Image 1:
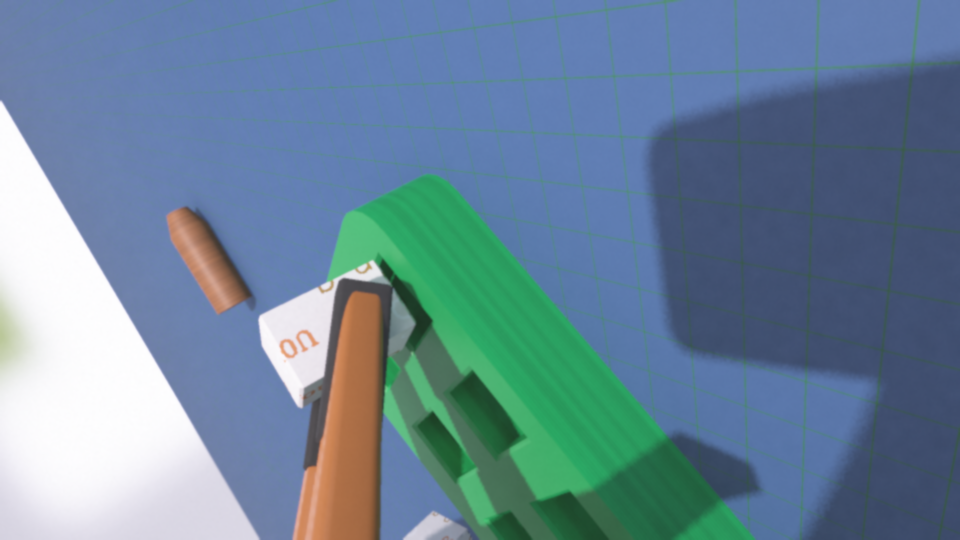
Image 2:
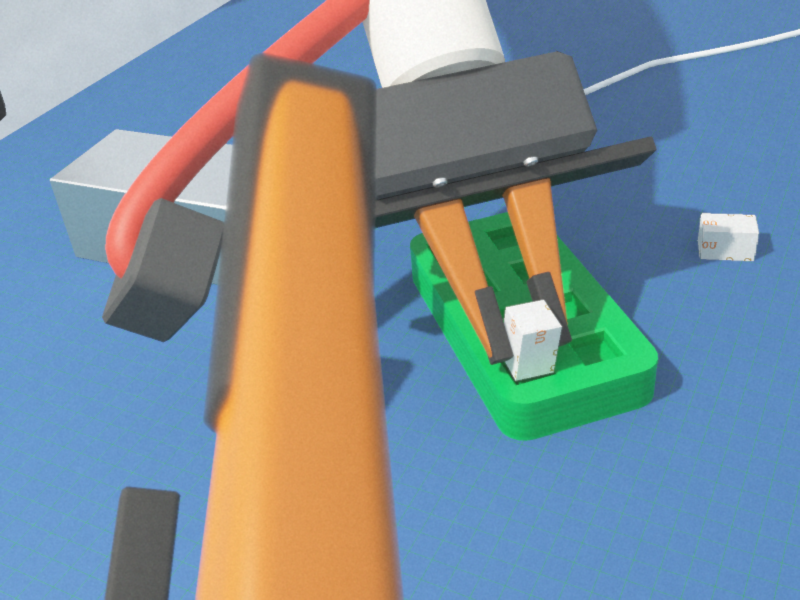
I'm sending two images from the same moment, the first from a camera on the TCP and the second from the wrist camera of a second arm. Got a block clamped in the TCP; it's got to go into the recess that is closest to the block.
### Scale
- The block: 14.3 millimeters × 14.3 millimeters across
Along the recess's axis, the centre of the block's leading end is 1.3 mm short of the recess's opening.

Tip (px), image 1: (390, 305)
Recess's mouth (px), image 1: (396, 306)
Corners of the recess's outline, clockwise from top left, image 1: (380, 257), (431, 321), (411, 350), (365, 293)
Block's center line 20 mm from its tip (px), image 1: (293, 357)
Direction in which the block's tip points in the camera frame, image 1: [0.78, -0.43, 0.46]
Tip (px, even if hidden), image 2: (526, 363)
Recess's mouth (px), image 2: (527, 364)
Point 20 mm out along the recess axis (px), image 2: (528, 321)
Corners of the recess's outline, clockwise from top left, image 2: (499, 357), (538, 346), (556, 372), (516, 383)
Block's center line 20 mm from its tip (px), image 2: (532, 321)
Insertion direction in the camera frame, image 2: [0.08, 0.80, 0.60]
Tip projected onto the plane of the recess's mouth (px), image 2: (526, 366)
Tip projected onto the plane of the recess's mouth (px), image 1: (395, 302)
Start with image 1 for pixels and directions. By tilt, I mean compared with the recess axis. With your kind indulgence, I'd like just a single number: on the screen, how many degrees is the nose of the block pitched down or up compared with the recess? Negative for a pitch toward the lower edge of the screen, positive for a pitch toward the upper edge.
-4°
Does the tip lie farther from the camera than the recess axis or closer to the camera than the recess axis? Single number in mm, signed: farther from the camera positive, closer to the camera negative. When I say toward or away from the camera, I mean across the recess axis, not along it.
-0.6
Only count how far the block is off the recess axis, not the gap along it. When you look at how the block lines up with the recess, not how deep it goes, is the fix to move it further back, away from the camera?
Yes
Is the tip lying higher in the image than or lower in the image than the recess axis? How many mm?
Higher, 0.7 mm
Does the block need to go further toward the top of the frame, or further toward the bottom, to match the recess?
Further toward the bottom
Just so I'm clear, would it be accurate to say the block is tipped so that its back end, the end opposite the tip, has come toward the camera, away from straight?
No
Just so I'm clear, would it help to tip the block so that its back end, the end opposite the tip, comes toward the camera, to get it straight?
Yes
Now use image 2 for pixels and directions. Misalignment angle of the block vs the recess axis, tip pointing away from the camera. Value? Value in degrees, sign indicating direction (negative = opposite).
+3
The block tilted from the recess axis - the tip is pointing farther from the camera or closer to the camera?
Farther
